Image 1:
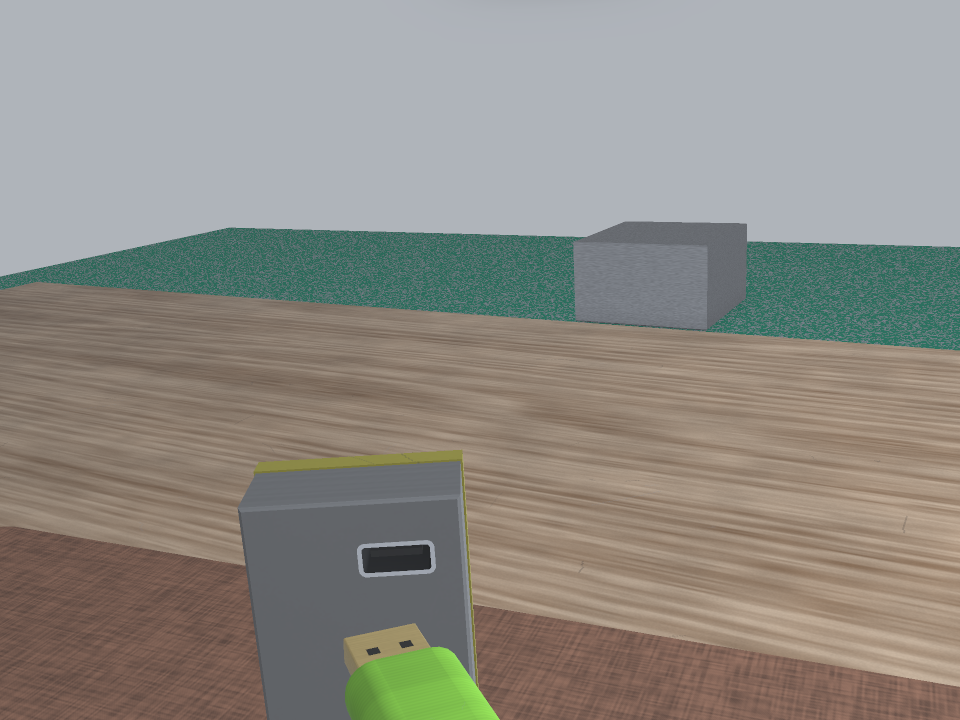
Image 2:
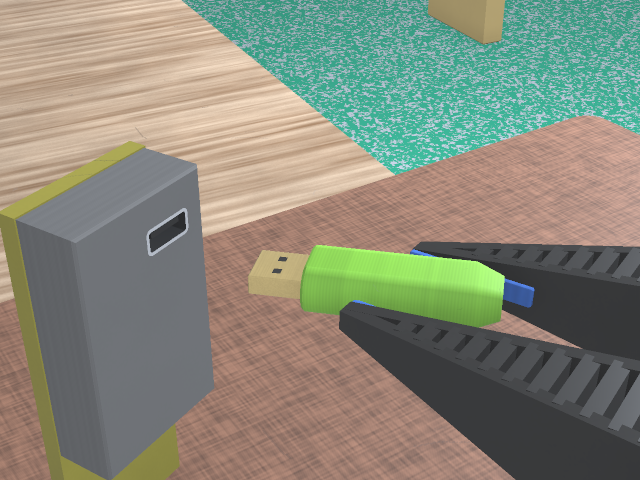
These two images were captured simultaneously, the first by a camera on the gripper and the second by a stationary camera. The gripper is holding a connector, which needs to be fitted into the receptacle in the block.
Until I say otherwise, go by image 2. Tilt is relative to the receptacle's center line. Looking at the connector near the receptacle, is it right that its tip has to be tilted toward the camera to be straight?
No

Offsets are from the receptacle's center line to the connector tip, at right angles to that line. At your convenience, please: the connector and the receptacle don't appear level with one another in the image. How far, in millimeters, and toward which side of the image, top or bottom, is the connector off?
Toward the bottom, 1.7 mm

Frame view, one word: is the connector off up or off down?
down

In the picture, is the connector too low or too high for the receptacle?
It's too low in the picture.

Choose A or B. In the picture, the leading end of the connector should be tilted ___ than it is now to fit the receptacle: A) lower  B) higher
B

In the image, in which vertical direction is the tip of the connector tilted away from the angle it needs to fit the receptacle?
Down
